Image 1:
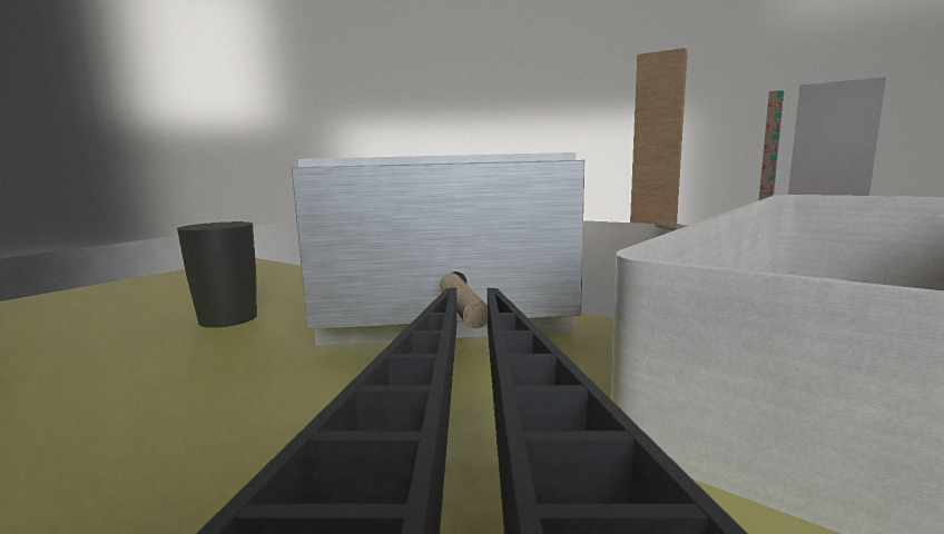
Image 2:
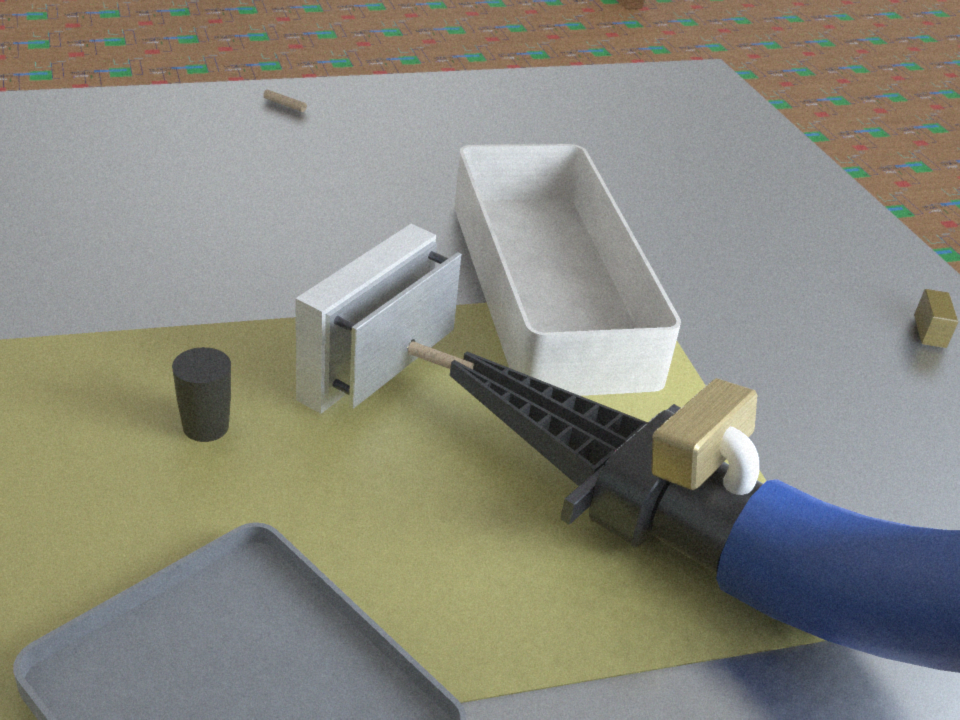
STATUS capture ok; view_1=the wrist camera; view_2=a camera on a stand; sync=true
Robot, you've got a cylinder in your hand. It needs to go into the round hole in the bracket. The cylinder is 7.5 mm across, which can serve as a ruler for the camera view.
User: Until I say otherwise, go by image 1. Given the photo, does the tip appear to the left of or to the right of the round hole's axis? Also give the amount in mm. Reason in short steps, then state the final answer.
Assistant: Tip at (450, 284), round hole at (455, 282)
Gap along the axis ≈ 1.2 mm
Pushed straight in, it lands at (450, 283)
Its miss has a component of 5.1 px left
Scale that way ≈ 2.97 px/mm
Offset = 5.1 / 2.97 = 1.7 mm
Final answer: 1.7 mm left
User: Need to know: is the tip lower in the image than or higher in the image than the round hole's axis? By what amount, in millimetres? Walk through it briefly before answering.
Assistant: Tip at (450, 284), round hole at (455, 282)
Gap along the axis ≈ 1.2 mm
Pushed straight in, it lands at (450, 283)
Its miss has a component of 0.4 px toward the bottom of the picture
Scale that way ≈ 2.88 px/mm
Offset = 0.4 / 2.88 = 0.1 mm
Final answer: 0.1 mm lower
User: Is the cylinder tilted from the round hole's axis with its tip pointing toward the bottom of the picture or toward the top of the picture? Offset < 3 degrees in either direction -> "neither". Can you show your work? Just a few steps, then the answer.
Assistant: Tip at (450, 284)
30 mm back along its center line: (470, 307)
If it were straight, that would be at (455, 309)
The difference has a component of 1.3 px toward the top of the picture
At about 3.49 px/mm, that's 1.3 / 3.49 = 0.4 mm
Its tail end leans asin(0.4 / 30) = 1° that way, so its tip points toward the bottom of the picture
Final answer: neither
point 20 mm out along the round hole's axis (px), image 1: (459, 298)
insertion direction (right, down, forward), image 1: [-0.08, -0.20, 0.98]
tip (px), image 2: (411, 347)
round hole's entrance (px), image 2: (411, 345)
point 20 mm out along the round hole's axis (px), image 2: (440, 359)
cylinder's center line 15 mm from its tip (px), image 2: (434, 356)
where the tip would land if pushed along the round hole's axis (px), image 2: (409, 346)
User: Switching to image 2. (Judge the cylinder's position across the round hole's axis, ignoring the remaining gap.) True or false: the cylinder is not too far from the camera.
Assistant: True
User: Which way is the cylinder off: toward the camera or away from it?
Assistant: Toward the camera, 1.2 mm.
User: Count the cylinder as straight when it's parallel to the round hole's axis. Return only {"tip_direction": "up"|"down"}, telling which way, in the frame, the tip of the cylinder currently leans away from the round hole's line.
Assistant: {"tip_direction": "down"}
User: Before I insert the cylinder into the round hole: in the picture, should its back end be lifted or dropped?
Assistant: Dropped
